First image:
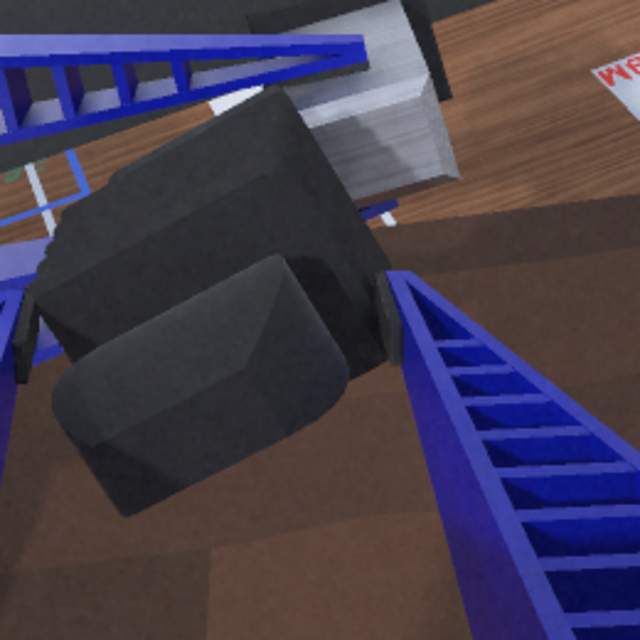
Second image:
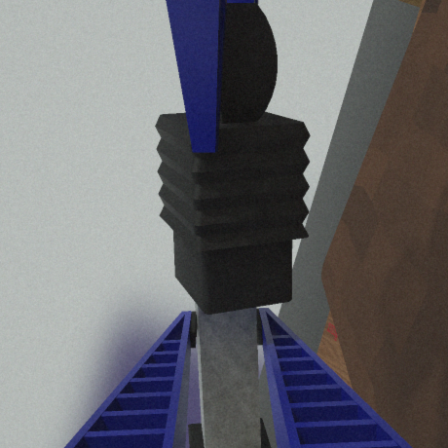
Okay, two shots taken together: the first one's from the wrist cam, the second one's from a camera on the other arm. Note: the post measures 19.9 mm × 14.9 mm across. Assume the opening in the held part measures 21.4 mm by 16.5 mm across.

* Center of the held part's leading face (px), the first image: (233, 197)
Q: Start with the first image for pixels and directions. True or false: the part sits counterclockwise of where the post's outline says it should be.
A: True.
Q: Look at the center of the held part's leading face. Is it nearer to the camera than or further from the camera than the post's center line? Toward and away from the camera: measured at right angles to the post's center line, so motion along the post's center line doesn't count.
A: Further
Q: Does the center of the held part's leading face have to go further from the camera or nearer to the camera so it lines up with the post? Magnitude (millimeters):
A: 4.1 mm nearer
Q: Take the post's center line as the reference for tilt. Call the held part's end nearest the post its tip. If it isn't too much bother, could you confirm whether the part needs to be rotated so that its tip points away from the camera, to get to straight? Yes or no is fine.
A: Yes
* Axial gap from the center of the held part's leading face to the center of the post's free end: 1.0 mm
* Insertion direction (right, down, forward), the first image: [0.02, -0.21, 0.98]
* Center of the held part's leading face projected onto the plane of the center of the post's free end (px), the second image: (230, 292)
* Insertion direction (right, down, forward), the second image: [0.04, 0.98, 0.21]
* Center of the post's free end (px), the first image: (372, 152)
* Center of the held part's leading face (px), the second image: (230, 288)
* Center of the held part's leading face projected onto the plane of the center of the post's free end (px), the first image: (233, 194)
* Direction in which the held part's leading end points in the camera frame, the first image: [0.07, -0.25, 0.97]
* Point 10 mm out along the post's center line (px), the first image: (377, 176)
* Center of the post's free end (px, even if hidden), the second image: (222, 269)
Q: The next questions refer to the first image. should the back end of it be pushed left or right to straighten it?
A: right
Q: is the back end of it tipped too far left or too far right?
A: left
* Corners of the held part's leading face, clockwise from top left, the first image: (104, 177), (279, 80), (362, 217), (189, 310)
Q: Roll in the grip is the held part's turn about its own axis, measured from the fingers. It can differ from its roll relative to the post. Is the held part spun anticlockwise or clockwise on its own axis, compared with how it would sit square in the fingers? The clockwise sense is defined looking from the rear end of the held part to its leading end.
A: Anticlockwise
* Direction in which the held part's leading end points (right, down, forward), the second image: [0.02, 0.96, 0.27]
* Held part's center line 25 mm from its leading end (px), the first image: (219, 273)
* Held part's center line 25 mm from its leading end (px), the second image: (228, 185)
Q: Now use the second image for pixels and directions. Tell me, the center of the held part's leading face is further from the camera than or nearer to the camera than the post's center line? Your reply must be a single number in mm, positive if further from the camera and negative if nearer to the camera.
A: -18.5
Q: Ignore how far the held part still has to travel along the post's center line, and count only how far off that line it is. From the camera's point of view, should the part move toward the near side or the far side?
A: Toward the far side.
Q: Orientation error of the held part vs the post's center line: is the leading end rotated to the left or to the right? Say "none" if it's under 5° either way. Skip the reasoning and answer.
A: none
